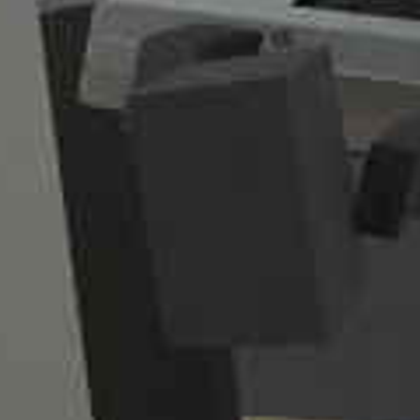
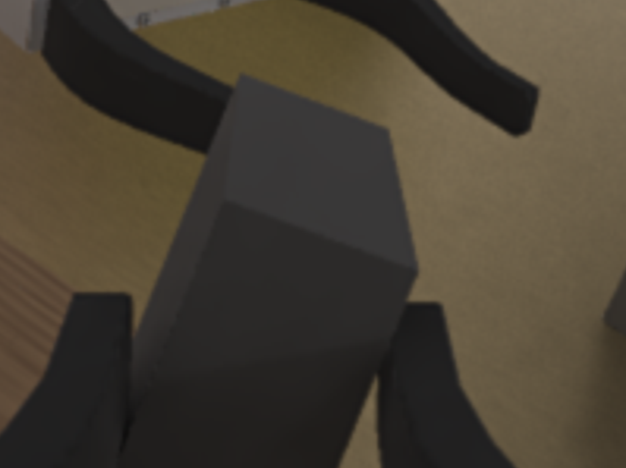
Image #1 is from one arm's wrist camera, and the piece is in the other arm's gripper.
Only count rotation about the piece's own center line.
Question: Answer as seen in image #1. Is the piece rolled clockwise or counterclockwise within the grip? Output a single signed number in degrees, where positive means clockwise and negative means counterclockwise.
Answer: -19
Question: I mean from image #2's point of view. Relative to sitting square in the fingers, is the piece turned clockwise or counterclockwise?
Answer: Clockwise
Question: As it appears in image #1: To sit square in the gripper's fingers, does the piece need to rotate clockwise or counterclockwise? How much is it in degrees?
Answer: Clockwise, 19°
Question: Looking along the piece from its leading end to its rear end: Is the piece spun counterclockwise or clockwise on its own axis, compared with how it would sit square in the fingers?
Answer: Counterclockwise
